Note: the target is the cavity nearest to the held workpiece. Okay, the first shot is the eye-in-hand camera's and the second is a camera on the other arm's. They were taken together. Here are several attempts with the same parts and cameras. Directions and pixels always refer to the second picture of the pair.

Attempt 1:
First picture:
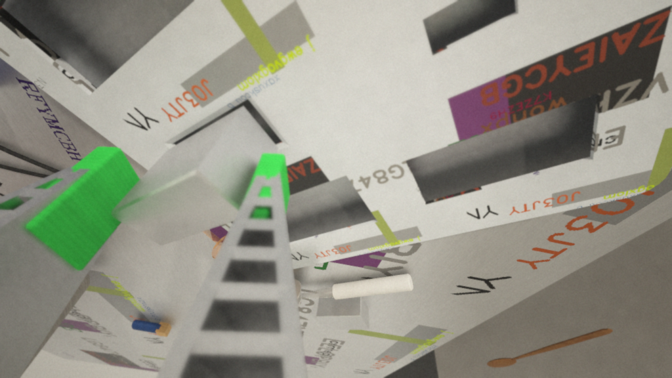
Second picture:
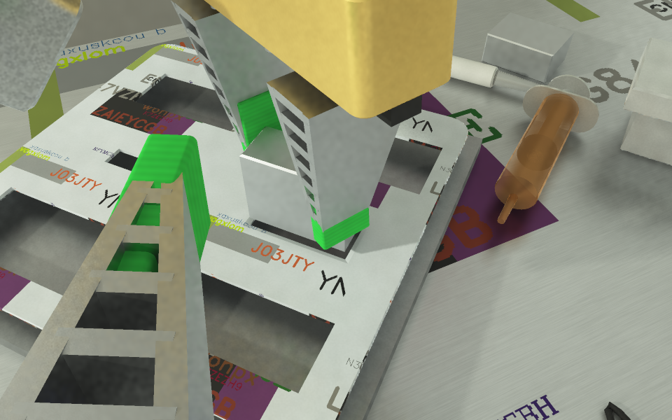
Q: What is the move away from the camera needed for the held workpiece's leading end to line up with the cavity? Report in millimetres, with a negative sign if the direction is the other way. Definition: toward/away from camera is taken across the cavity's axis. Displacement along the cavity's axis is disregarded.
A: 0

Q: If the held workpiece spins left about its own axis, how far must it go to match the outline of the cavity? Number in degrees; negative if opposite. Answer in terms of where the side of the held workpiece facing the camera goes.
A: 0.0

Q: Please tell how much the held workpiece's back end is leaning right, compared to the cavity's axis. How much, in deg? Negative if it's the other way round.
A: 0.3

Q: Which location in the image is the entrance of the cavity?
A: [307, 223]

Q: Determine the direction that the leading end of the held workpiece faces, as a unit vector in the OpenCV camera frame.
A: [0.00, 0.68, 0.73]

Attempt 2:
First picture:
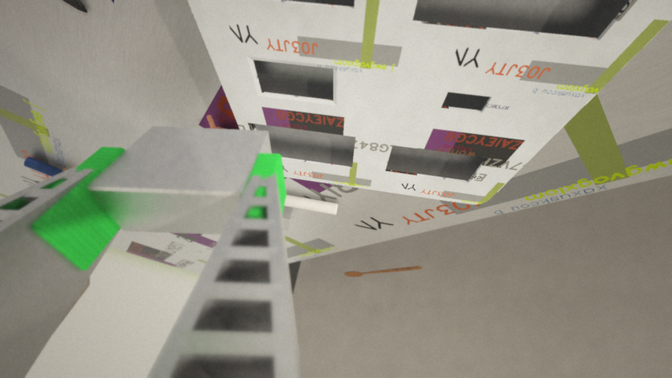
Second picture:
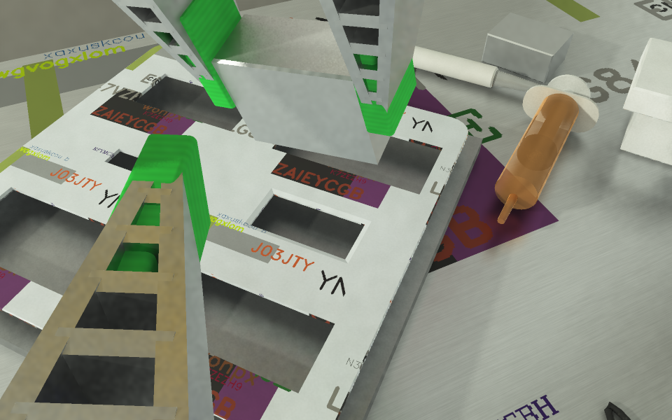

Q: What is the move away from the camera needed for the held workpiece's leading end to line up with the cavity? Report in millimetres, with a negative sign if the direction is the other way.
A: 14

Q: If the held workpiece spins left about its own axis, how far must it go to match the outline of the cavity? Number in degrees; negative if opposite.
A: 0.0

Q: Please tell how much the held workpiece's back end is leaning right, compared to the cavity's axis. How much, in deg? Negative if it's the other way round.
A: -14.0

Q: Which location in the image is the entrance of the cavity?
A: [307, 223]

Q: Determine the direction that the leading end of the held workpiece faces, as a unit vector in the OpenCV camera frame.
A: [0.23, 0.53, 0.81]
